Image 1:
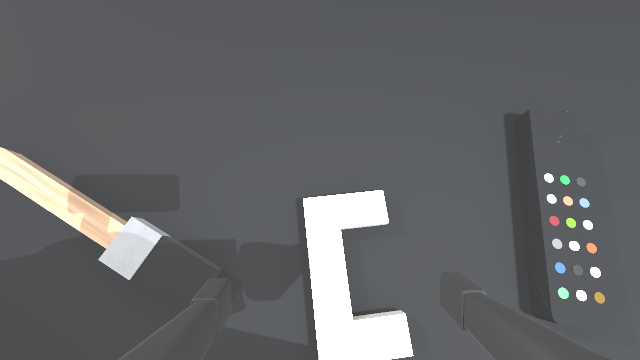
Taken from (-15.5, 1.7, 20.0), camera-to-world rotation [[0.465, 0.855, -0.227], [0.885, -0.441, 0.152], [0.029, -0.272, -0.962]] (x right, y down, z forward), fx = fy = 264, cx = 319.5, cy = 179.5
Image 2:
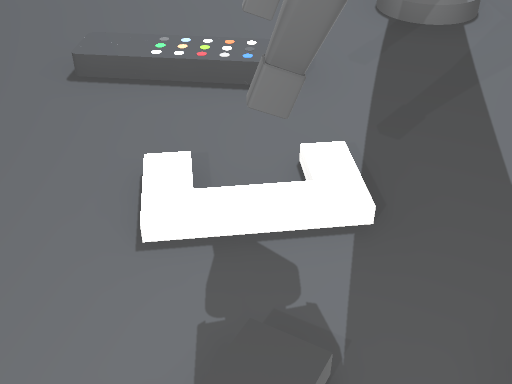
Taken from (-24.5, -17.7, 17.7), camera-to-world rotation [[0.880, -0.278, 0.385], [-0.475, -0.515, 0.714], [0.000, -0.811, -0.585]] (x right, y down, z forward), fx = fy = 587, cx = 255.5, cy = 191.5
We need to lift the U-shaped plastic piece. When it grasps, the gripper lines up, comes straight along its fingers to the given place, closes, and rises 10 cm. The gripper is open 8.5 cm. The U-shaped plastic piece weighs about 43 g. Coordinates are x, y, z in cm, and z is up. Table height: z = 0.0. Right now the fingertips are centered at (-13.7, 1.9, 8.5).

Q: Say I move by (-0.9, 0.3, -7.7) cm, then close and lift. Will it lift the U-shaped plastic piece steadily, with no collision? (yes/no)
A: yes

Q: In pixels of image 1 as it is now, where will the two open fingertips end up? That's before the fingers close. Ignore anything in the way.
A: (263, 264) and (385, 261)

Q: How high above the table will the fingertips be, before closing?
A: 0.8 cm

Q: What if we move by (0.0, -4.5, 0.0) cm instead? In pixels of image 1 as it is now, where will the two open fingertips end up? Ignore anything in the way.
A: (121, 355) and (345, 346)

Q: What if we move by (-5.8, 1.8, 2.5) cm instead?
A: (197, 131) and (421, 129)

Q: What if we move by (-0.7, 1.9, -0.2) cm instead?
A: (267, 256) and (461, 251)

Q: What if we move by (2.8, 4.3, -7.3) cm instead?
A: (339, 286) and (464, 282)

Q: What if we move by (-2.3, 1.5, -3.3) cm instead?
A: (258, 232) and (411, 228)

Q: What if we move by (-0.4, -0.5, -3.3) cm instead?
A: (237, 283) and (397, 278)

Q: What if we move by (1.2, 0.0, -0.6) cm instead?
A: (247, 321) and (449, 314)

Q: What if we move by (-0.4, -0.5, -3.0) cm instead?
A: (236, 283) and (400, 279)
